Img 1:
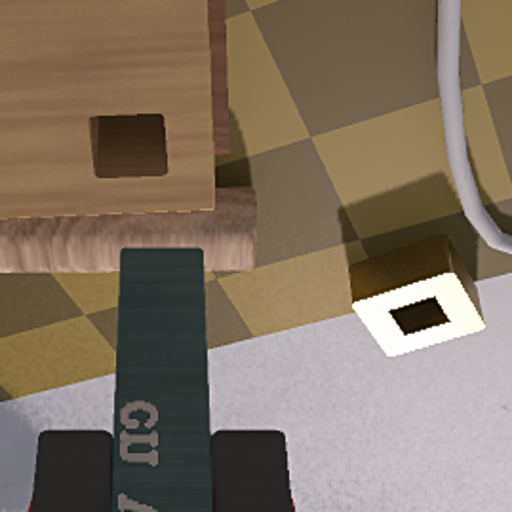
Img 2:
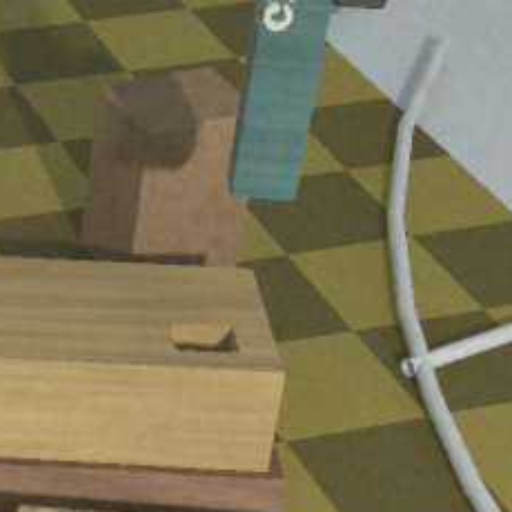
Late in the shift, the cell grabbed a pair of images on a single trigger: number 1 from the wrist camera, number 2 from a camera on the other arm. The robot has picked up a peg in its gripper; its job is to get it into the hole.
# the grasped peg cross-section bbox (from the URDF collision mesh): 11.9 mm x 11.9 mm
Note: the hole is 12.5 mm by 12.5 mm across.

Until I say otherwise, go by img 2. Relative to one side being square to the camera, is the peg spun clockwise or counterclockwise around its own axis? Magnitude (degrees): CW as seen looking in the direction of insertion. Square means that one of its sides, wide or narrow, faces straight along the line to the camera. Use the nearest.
Counterclockwise, 6°
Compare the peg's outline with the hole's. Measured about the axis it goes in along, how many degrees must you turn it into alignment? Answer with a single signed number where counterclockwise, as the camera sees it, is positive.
+4 degrees
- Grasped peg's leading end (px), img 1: (161, 279)
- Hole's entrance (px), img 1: (128, 146)
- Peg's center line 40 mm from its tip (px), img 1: (161, 495)
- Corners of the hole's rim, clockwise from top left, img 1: (87, 116), (164, 112), (168, 175), (95, 178)
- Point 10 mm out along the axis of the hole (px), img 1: (126, 182)
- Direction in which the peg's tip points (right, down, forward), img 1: [0.00, -0.69, 0.72]
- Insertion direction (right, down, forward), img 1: [0.02, -0.69, 0.72]
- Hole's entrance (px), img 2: (204, 338)
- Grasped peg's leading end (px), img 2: (260, 186)
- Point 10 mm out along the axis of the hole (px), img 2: (211, 291)
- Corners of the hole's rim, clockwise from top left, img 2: (170, 323), (233, 326), (239, 353), (175, 350)
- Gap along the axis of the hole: 32 mm
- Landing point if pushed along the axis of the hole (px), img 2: (235, 343)
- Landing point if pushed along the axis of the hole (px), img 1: (164, 153)
